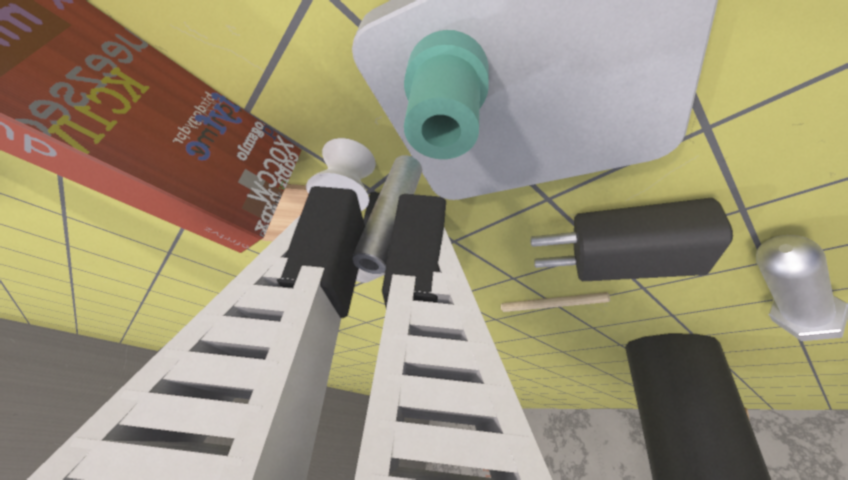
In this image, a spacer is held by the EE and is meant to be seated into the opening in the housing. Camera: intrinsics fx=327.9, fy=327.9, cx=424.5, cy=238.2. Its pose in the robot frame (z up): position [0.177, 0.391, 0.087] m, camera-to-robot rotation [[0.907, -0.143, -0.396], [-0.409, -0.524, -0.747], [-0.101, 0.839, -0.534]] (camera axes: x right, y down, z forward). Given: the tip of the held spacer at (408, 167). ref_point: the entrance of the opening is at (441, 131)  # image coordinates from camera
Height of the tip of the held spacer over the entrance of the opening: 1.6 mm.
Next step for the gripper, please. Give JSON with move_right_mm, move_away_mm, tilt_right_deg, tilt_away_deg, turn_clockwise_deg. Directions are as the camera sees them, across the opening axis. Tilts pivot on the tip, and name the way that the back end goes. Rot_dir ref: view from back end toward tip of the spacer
{"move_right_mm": 6.1, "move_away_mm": -10.3, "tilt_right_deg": 8, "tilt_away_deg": 3, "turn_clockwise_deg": 0}

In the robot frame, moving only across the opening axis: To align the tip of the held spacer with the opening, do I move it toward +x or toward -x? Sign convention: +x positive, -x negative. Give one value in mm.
+10.5

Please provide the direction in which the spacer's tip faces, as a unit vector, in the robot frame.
[0.09, -0.12, -0.99]

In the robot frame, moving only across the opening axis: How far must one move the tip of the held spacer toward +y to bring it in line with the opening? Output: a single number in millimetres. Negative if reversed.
+5.8

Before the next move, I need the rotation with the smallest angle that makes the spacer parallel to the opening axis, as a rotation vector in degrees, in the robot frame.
[7, 5, 0]
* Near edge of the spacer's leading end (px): (409, 155)
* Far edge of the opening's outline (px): (438, 146)
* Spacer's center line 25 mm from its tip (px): (373, 253)
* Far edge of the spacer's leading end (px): (406, 177)
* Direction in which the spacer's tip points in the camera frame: [0.23, -0.78, 0.58]
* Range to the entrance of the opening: 7.3 cm
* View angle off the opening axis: 39°
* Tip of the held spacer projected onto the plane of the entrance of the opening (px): (409, 162)
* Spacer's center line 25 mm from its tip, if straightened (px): (391, 260)
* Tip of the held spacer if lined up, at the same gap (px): (440, 136)
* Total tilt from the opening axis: 9°
